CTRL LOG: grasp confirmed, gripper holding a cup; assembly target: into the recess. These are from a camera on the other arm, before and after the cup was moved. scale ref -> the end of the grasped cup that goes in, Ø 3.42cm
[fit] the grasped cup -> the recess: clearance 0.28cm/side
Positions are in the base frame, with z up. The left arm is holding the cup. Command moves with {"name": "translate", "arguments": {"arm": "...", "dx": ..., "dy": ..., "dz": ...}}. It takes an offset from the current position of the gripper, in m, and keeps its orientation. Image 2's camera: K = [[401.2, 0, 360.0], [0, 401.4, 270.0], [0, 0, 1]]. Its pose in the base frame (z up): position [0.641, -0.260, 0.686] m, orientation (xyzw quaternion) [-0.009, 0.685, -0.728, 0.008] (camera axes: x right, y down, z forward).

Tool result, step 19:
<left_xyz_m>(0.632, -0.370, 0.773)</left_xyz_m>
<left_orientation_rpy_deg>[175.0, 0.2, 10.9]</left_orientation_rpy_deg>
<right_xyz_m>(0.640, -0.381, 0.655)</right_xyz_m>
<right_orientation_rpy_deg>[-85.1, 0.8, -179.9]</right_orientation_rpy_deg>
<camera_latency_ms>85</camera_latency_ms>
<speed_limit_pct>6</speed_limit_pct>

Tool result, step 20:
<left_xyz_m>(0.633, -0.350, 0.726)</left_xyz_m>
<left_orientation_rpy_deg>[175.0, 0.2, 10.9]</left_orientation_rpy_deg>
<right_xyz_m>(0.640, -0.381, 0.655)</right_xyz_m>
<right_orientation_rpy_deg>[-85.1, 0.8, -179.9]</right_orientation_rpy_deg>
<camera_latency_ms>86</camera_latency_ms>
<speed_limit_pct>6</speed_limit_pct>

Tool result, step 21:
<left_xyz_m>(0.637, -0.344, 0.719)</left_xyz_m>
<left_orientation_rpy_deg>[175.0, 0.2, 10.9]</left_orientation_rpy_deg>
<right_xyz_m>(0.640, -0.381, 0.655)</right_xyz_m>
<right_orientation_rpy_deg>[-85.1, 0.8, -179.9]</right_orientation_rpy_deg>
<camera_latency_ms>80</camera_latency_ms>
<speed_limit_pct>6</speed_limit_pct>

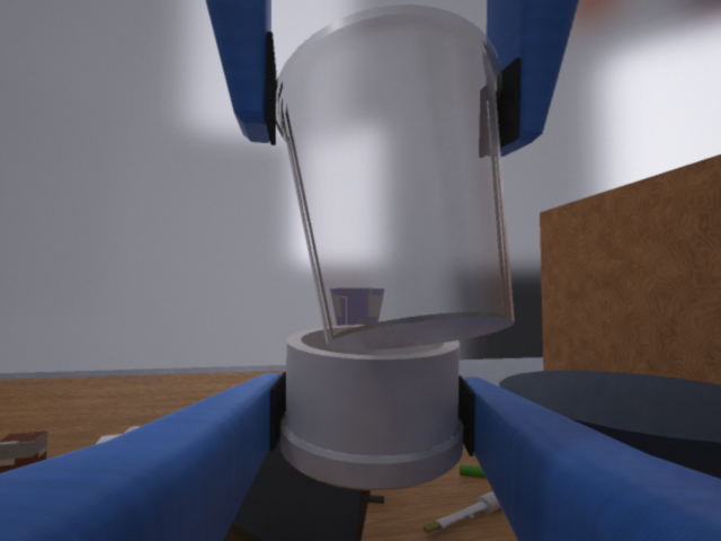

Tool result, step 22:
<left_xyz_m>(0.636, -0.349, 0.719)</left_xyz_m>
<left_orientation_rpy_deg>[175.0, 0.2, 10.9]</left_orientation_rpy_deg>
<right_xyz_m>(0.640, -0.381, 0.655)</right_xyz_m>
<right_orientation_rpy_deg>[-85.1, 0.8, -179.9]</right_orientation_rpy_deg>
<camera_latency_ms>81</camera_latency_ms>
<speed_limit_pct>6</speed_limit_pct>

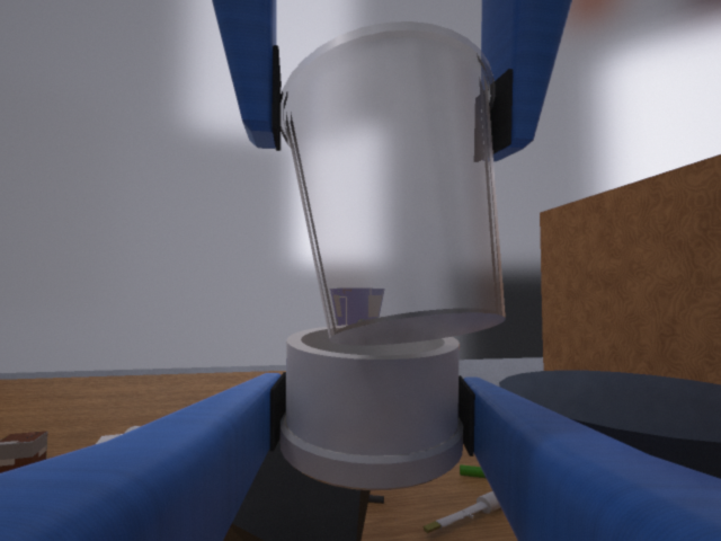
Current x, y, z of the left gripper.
(0.636, -0.349, 0.719)
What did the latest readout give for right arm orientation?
[-85.1, 0.8, -179.9]
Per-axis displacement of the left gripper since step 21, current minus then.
(-0.001, -0.005, 0.000)
